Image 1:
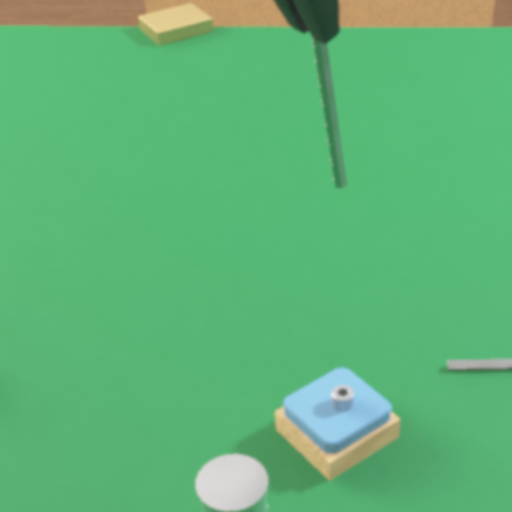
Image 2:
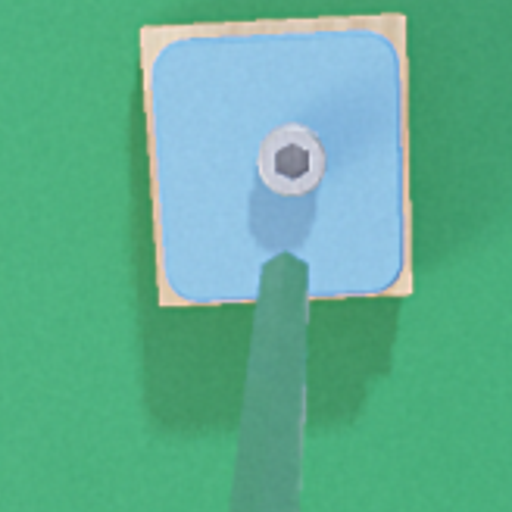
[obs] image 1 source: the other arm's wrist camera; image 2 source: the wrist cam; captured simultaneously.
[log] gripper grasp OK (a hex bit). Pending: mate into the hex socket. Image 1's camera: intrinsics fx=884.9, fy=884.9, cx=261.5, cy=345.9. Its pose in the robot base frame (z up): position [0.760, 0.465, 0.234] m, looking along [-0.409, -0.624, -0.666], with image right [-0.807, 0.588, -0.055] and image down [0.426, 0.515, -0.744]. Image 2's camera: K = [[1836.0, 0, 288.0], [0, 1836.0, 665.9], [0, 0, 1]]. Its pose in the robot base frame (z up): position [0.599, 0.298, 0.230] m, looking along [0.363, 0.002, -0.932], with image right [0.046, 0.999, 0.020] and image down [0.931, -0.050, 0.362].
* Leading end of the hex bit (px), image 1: (340, 185)
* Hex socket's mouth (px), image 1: (342, 392)
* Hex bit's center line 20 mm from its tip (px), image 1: (331, 122)
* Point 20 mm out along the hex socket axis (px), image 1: (343, 348)
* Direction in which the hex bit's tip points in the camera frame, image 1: [0.18, 0.71, 0.68]
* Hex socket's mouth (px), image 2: (292, 162)
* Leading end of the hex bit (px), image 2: (285, 276)
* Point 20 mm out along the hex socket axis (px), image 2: (296, 183)
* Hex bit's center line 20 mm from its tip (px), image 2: (277, 372)
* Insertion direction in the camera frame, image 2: [-0.02, -0.36, 0.93]
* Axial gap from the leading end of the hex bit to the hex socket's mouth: 80.0 mm
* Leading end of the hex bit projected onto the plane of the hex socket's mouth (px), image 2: (272, 158)
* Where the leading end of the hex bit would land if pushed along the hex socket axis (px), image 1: (340, 387)
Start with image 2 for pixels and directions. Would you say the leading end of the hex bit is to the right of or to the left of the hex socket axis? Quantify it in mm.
2.2 mm left
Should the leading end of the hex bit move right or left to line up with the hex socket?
Right
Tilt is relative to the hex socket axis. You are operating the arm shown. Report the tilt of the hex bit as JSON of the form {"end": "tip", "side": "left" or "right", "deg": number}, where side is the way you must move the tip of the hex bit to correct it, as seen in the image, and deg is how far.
{"end": "tip", "side": "left", "deg": 3}
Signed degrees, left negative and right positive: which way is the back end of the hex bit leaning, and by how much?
-3°
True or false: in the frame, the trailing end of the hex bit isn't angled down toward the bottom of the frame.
False
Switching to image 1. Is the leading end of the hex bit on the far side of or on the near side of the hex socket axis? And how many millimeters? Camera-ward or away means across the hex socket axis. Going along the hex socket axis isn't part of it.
2.1 mm to the far side
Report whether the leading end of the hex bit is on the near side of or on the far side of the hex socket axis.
Far side
